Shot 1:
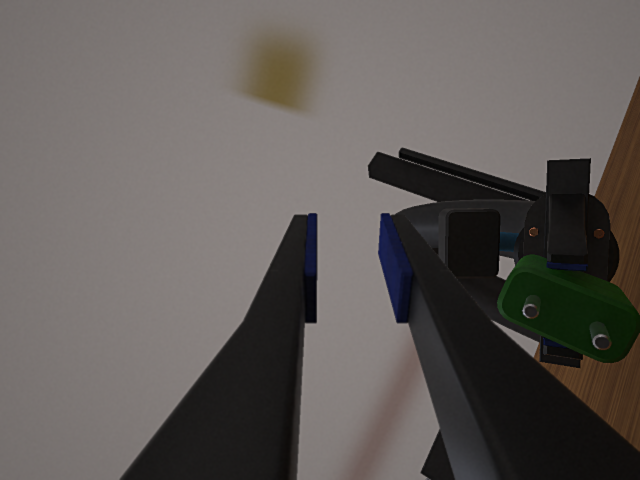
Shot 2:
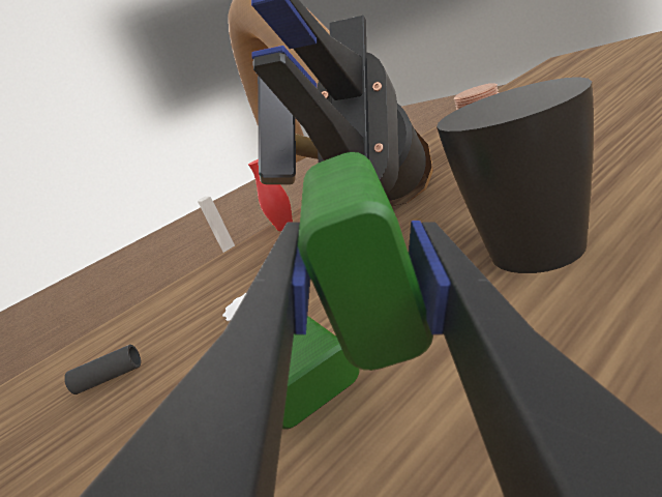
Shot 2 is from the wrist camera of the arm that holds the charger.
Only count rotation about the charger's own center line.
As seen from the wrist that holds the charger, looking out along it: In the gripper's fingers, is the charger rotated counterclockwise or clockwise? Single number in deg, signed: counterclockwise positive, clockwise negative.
20

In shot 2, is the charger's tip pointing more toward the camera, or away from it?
Away
